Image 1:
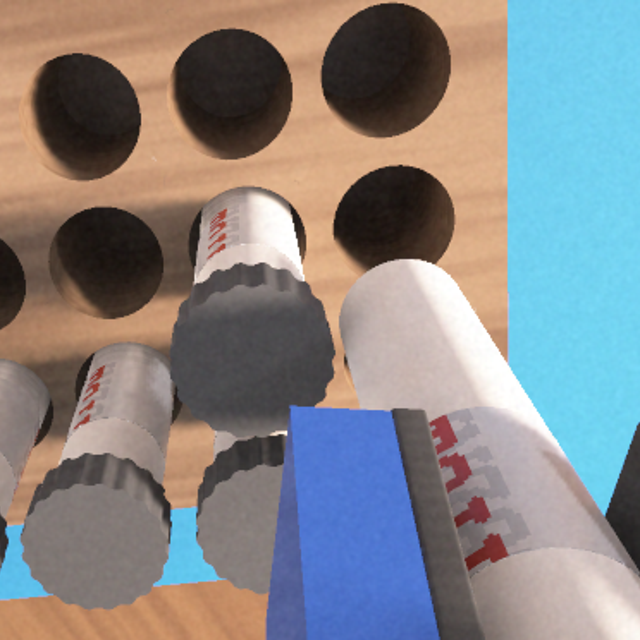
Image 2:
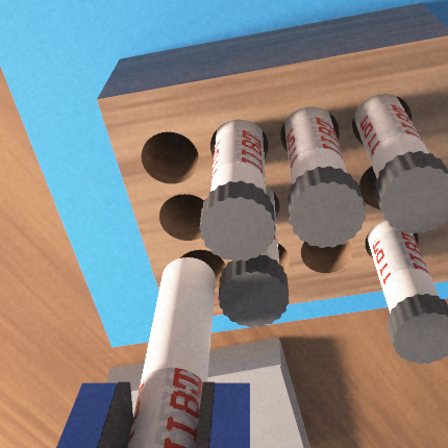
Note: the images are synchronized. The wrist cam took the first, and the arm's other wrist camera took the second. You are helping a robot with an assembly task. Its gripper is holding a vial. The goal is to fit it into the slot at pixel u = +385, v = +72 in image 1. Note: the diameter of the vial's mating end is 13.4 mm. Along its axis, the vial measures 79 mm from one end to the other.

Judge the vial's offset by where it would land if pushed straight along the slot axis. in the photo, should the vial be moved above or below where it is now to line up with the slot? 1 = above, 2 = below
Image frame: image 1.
1
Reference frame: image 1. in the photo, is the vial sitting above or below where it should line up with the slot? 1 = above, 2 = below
2
